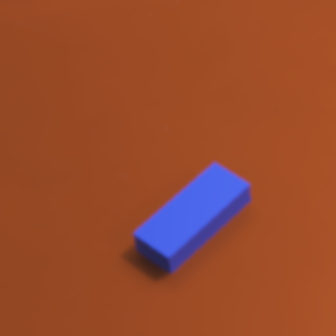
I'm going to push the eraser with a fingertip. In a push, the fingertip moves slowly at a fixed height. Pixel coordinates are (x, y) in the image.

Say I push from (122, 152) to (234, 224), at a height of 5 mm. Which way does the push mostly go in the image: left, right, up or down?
right

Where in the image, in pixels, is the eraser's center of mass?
(193, 216)

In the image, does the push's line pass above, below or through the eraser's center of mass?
Above it

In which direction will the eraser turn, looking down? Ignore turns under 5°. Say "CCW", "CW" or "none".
CW
